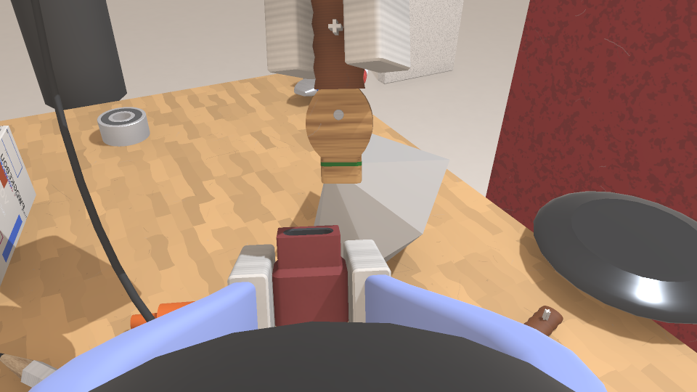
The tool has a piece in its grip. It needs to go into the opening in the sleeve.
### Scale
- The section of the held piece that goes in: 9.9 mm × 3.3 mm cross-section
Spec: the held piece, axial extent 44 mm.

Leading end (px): (341,182)
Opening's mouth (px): (308,231)
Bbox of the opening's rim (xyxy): [285, 227, 331, 235]
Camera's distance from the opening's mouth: 12.2 cm
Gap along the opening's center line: 11 mm
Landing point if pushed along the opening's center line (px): (342,226)

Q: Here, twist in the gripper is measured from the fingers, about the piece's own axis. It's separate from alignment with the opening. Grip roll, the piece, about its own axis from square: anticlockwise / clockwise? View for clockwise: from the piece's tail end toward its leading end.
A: Anticlockwise

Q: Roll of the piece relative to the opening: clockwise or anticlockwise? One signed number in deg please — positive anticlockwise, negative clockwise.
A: -9

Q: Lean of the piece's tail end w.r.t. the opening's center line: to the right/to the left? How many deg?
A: 0°

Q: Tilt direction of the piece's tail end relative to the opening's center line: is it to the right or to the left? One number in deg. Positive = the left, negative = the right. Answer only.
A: 0

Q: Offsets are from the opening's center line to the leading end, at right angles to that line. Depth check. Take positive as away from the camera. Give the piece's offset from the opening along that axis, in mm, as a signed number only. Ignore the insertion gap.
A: +3
